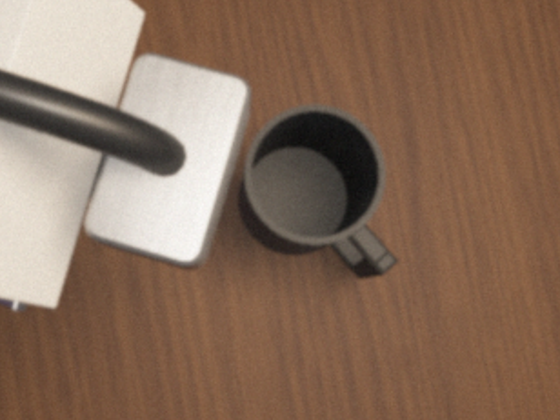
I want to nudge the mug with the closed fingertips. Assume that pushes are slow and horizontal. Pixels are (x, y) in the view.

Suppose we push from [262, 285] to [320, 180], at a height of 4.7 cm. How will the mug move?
It slides along with almost no turn.
